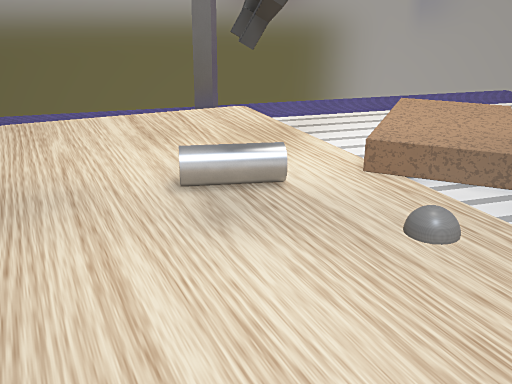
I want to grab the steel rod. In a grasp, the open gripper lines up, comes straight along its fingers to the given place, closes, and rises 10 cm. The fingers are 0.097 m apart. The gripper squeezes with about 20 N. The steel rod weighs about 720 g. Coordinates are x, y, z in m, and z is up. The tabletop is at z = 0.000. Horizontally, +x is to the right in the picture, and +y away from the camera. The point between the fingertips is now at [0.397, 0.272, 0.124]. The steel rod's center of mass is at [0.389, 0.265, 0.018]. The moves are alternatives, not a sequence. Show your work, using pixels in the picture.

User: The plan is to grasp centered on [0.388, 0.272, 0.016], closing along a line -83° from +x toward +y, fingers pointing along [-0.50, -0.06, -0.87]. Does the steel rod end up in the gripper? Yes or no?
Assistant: Open fingertips: [227, 148] and [235, 181]
Their height above the table: 0.016 m
Way in: clear.
The fingers overlap it by 0.025 m from their tips.
Width at the pads: 0.036 m
Once gripped, the pads press on it head-on.
Weight: about 720 g
Center of mass: [232, 163]
The pads can hold that.
Answer: Yes

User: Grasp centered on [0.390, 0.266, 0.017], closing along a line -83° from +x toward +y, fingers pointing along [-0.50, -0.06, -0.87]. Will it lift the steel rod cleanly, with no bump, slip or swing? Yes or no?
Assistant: Open fingertips: [229, 149] and [237, 182]
Their height above the table: 0.017 m
Way in: clear.
The fingers overlap it by 0.025 m from their tips.
Width at the pads: 0.035 m
Once gripped, the pads press on it about 5° from head-on.
Weight: about 720 g
Center of mass: [232, 163]
The pads can hold that.
Answer: Yes

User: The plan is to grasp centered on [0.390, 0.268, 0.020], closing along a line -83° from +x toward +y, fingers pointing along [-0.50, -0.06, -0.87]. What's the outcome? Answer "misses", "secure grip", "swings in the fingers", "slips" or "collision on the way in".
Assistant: Open fingertips: [229, 146] and [237, 178]
Their height above the table: 0.020 m
Way in: clear.
The fingers overlap it by 0.022 m from their tips.
Width at the pads: 0.035 m
Once gripped, the pads press on it about 5° from head-on.
Weight: about 720 g
Center of mass: [232, 163]
The pads can hold that.
Answer: secure grip

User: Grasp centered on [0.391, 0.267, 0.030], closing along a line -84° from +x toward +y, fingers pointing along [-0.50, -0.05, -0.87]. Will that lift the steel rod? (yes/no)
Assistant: Open fingertips: [231, 136] and [237, 166]
Their height above the table: 0.030 m
Way in: clear.
The fingers overlap it by 0.010 m from their tips.
They meet a corner or a slope.
That's too steep for friction to hold.
Answer: no
